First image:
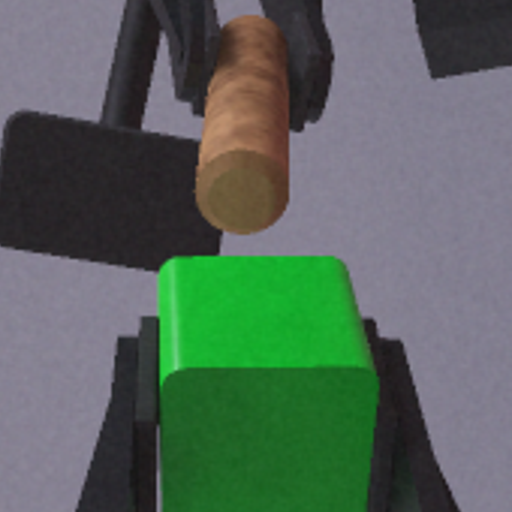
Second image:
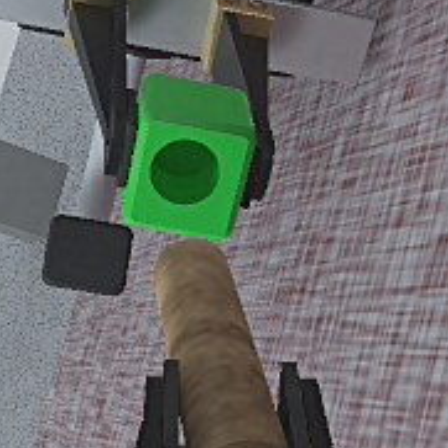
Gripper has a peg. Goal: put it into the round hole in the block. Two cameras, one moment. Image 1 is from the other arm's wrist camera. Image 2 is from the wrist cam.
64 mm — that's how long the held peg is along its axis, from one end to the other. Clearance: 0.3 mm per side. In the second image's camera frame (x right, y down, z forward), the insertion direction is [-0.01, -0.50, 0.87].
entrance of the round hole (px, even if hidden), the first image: (241, 346)
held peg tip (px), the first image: (241, 198)
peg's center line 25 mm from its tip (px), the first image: (245, 129)
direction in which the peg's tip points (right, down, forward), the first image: [-0.07, 0.50, -0.87]
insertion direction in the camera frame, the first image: [0.03, 0.51, -0.86]
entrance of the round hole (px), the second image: (184, 172)
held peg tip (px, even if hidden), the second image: (189, 267)
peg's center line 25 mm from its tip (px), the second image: (208, 338)
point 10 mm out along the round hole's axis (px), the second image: (186, 192)
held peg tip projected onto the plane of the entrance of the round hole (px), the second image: (186, 205)
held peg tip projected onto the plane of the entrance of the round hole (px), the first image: (256, 299)
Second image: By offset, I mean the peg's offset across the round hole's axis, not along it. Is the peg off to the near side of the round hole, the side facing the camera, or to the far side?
far
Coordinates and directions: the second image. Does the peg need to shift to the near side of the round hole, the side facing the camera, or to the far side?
near
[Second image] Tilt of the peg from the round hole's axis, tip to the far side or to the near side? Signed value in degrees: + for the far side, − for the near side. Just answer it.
-0.9
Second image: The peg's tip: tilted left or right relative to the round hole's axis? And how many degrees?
5.3 degrees left
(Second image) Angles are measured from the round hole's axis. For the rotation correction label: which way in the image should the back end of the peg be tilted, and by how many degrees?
Left, 5.3°
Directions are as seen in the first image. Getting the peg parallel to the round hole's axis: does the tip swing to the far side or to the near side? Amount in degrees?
1.3 degrees to the far side
